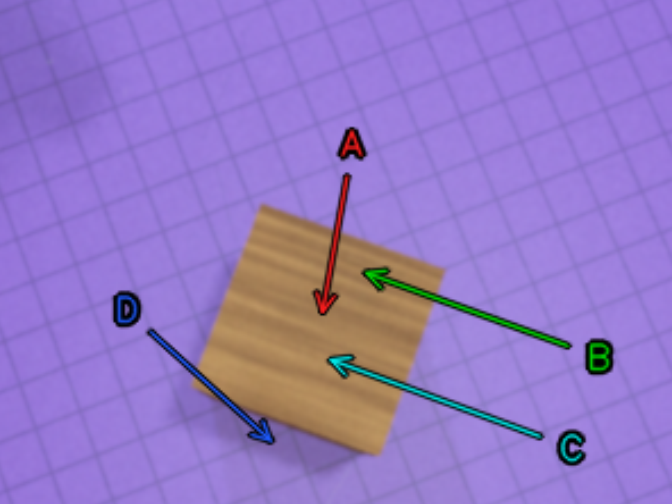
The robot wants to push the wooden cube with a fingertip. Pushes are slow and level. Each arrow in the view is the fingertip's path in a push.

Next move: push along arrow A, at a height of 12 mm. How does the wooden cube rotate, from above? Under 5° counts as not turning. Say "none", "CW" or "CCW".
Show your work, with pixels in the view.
The push goes from (347, 176) to (322, 312).
In the view, it goes mostly down.
The center of mass is at (316, 340). Projected to the push's height, it's at (315, 345).
The push's line passes through the center of mass.
Pushing down, through the center of mass, slides it with almost no turn.
Answer: none
